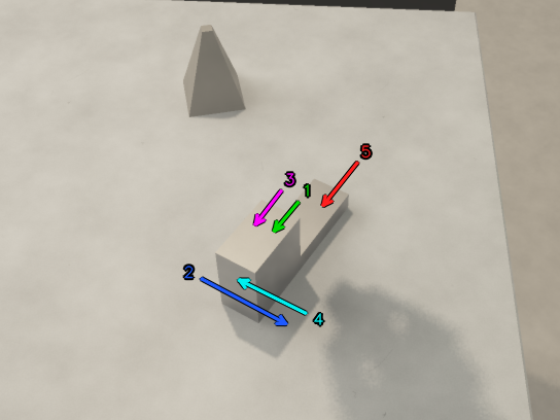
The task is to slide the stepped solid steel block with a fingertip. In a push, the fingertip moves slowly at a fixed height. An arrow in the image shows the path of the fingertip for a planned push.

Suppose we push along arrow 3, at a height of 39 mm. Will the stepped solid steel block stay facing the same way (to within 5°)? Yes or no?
No
